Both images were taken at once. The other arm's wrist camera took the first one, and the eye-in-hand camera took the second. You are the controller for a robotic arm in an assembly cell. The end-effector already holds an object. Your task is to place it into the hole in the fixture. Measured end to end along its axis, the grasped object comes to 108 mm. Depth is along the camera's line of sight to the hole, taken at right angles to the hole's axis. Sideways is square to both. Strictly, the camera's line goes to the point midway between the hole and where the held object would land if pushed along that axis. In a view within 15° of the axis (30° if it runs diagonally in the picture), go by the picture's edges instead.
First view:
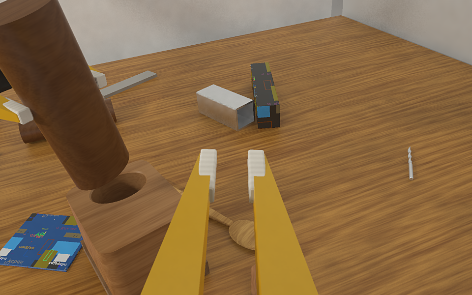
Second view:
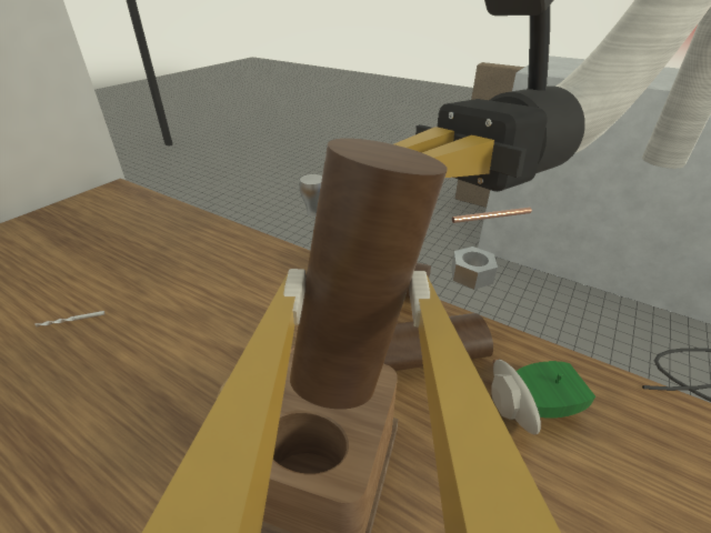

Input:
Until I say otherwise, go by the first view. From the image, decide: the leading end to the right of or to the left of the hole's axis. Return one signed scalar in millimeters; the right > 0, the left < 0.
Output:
-6.3
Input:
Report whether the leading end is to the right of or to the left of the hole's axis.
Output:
left
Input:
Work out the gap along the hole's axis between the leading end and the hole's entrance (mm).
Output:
29.1
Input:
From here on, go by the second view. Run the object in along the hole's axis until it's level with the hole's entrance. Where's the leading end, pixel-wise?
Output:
[333, 420]
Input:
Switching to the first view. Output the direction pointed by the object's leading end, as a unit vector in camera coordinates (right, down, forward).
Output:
[0.15, 0.71, 0.69]
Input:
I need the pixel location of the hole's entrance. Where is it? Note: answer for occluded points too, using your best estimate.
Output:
[118, 186]
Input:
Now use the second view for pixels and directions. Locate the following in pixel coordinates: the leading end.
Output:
[332, 382]
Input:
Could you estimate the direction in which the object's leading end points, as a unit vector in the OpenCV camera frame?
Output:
[-0.19, 0.83, 0.53]
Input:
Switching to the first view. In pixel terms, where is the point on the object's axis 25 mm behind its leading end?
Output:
[87, 140]
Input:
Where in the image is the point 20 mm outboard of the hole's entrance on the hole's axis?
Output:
[112, 163]
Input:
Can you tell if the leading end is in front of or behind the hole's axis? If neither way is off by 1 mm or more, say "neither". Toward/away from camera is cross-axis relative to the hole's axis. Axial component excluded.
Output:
in front
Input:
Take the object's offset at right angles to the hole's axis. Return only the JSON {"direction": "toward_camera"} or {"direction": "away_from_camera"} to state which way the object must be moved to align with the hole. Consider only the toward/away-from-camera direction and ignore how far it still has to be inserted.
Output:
{"direction": "away_from_camera"}
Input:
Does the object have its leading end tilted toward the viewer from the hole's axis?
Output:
no
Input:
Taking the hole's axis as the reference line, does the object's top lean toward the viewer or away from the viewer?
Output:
toward
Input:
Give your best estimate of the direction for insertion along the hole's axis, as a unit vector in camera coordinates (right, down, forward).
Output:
[0.08, 0.83, 0.55]
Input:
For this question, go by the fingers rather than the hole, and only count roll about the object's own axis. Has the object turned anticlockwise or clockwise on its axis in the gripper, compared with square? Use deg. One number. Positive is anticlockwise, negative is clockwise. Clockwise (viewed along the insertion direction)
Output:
0
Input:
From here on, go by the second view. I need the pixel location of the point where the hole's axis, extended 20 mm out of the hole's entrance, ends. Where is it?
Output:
[302, 415]
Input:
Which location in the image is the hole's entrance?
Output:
[305, 440]
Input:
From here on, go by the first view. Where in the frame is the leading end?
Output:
[102, 168]
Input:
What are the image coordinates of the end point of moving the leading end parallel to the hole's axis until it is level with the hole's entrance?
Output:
[114, 202]
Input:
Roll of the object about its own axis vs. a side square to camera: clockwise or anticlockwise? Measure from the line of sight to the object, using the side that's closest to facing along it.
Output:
anticlockwise
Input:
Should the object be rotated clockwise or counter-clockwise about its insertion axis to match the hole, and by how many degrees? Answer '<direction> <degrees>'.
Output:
clockwise 17
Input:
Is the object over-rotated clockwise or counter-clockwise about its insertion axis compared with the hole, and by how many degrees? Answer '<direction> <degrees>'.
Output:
counter-clockwise 17
